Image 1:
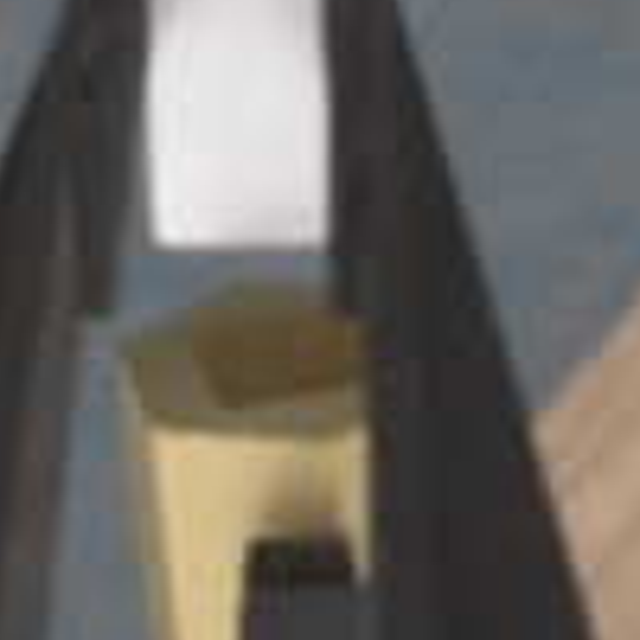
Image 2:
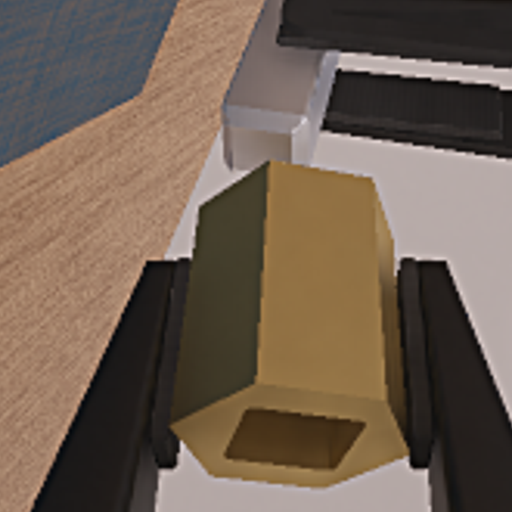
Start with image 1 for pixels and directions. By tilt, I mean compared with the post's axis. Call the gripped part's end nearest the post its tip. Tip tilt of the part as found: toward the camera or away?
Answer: As found, the tip is tilted 11° away from the camera.
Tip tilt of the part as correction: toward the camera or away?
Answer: As correction, the tip should be tilted 11° toward the camera.
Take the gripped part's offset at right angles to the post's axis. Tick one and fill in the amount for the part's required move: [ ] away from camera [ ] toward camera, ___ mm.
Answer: Away from camera, 7 mm
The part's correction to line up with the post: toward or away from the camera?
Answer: Away
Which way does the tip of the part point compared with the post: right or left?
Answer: Left
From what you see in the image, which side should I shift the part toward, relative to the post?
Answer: The left
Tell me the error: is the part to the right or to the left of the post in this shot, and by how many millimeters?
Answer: To the right, 3 millimeters
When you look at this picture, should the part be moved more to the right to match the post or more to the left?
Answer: left
